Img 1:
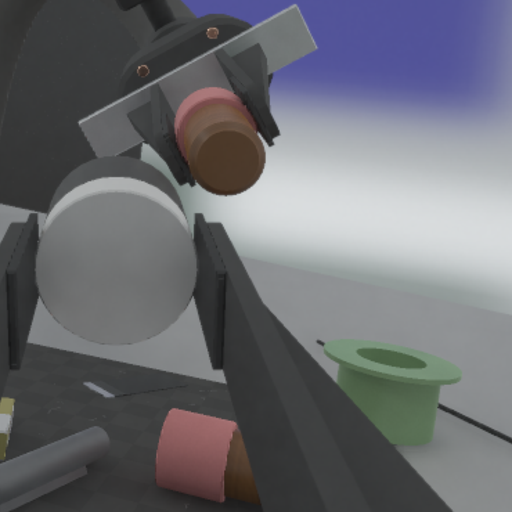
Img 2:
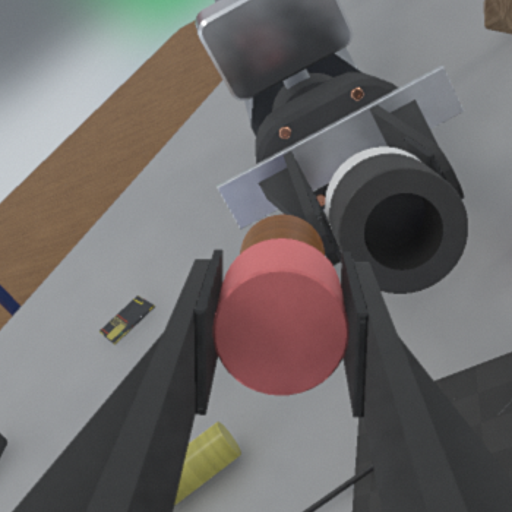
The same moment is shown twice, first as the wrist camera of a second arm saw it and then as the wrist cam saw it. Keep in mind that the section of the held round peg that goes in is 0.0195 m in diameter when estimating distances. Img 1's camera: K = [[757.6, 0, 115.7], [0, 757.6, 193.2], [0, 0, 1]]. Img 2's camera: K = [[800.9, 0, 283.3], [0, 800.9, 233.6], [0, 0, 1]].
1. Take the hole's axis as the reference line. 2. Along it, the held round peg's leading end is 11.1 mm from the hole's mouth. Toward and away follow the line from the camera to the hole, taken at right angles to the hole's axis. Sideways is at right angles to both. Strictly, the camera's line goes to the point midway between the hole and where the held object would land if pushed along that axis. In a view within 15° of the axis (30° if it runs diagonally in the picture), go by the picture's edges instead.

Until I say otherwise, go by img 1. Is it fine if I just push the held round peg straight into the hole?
Not yet. Swing the held round peg's back end 3° to the left, pivoting on its leading end. Move the held round peg 0.0306 m to the left and 0.0038 m away from the viewer. Then guide it straight in.
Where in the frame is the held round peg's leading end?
(227, 160)
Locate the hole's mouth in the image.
(116, 222)
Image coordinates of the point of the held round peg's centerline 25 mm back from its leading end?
(219, 140)
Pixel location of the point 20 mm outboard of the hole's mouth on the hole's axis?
(116, 200)
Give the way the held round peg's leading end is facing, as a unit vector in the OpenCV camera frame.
[-0.04, 0.27, -0.96]
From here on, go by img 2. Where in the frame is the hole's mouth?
(403, 232)
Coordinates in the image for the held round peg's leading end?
(282, 253)
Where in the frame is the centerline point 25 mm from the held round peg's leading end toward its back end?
(281, 286)
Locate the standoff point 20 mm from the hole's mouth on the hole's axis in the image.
(420, 254)
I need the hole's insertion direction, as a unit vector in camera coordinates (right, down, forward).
[-0.05, -0.25, 0.97]
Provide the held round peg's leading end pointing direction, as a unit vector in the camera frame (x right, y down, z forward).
[0.00, -0.25, 0.97]
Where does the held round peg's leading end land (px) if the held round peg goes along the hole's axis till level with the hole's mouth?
(280, 240)
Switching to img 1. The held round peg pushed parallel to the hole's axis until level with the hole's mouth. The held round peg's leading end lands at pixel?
(234, 170)
